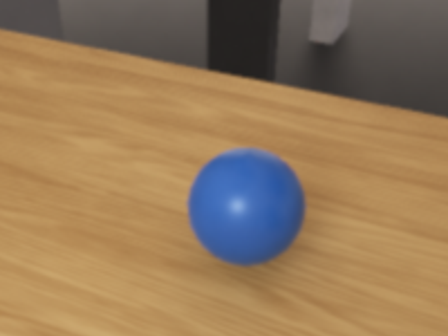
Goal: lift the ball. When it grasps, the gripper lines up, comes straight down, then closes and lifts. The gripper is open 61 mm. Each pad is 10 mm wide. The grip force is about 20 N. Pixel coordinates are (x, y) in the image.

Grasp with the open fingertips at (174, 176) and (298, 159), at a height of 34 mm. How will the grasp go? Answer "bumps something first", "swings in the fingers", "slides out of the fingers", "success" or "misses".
slides out of the fingers
